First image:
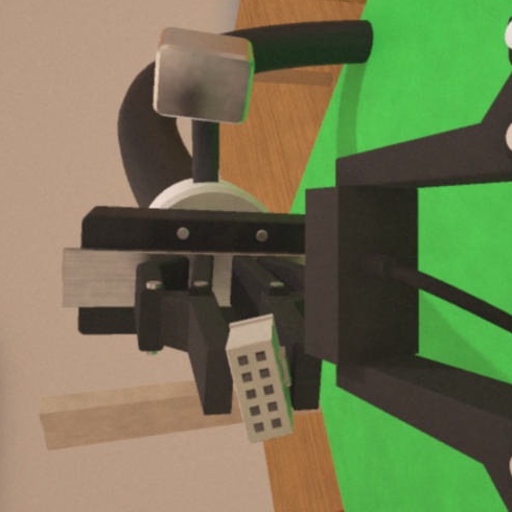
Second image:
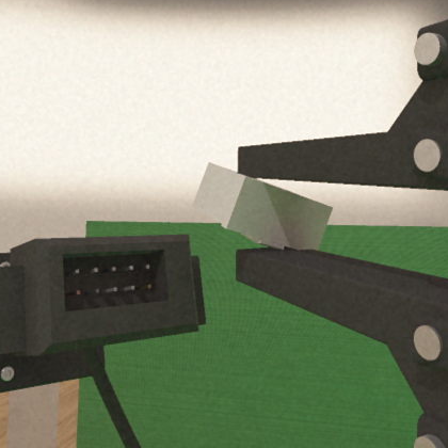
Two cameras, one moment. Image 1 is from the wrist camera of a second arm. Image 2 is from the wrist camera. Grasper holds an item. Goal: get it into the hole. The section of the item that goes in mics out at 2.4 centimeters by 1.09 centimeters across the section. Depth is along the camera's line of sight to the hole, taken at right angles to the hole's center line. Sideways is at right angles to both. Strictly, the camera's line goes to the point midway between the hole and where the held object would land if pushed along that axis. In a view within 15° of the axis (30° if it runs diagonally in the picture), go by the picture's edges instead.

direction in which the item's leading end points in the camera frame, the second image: [-0.48, -0.15, 0.86]
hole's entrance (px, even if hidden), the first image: x=333, y=260

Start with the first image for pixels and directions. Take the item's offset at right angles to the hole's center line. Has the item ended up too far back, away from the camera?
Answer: No

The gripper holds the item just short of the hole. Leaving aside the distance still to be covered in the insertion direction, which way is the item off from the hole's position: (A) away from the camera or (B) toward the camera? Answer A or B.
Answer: B
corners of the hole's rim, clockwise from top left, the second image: x=62, y=254, x=164, y=249, x=168, y=300, x=65, y=311
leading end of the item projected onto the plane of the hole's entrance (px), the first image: x=272, y=399
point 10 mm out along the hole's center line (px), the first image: x=313, y=258
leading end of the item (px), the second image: x=240, y=197
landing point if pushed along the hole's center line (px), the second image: x=222, y=202

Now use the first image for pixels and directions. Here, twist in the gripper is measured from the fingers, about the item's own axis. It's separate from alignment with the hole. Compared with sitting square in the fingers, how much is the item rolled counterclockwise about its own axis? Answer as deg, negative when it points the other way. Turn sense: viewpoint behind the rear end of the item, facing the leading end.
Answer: -16
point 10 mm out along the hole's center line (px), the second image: x=142, y=272
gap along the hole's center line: 6.9 mm

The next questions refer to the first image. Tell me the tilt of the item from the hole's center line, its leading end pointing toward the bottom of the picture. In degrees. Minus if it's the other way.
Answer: 16

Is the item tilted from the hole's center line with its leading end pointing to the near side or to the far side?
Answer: near side

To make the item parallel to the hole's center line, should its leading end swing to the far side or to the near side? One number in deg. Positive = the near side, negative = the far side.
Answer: -23
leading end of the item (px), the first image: x=259, y=392
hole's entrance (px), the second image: x=118, y=278

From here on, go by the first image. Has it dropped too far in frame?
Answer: Yes

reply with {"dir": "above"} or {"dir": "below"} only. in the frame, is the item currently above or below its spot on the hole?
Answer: {"dir": "below"}
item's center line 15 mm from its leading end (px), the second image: x=276, y=214
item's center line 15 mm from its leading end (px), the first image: x=261, y=367

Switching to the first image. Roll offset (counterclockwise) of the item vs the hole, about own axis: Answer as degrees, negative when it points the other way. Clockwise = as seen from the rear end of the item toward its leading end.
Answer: -14

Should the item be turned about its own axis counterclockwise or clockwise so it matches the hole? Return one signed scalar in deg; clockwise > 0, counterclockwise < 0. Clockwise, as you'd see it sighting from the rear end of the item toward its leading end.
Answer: -14

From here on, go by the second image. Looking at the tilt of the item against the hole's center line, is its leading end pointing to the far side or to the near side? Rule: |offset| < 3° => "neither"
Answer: far side

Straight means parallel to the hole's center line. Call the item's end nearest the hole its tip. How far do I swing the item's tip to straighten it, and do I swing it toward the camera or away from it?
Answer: 14°, toward the camera

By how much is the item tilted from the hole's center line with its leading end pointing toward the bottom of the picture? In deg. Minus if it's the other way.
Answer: -24
